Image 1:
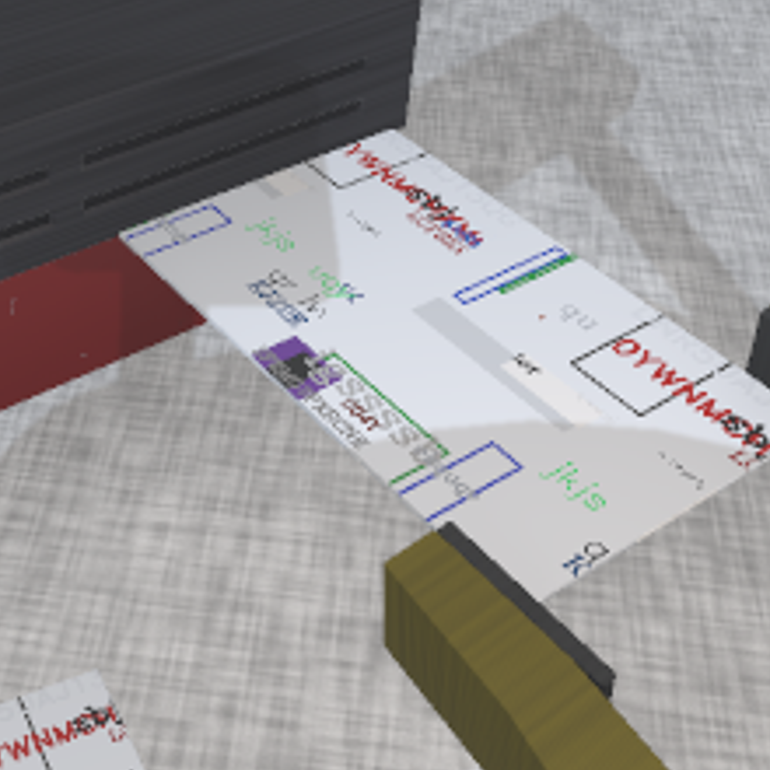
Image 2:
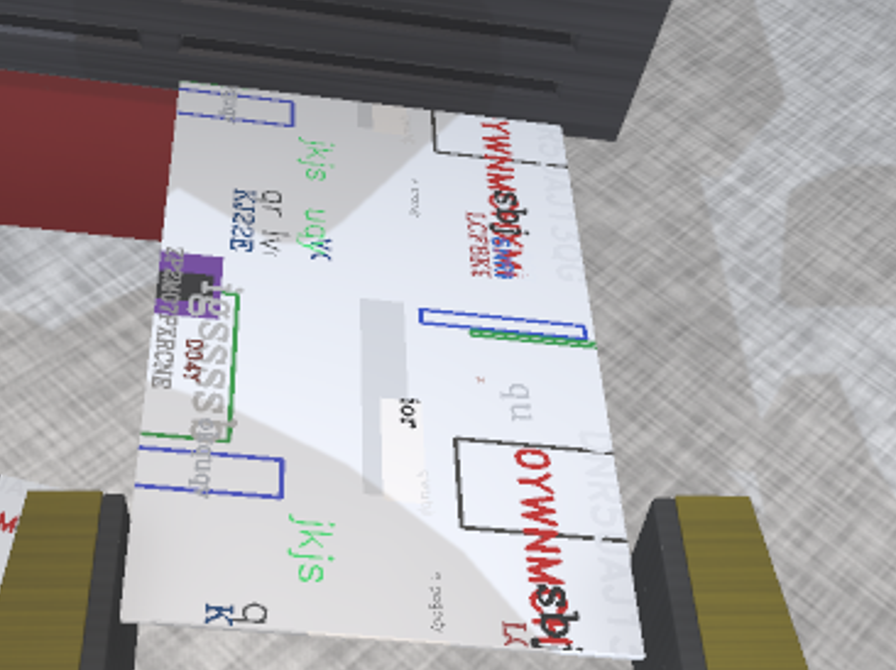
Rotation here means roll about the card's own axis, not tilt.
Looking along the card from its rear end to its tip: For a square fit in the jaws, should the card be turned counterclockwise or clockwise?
counterclockwise
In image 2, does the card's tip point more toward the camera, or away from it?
away
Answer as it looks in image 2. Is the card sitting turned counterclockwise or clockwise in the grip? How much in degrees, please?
clockwise, 7.5 deg
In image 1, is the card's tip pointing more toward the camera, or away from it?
away
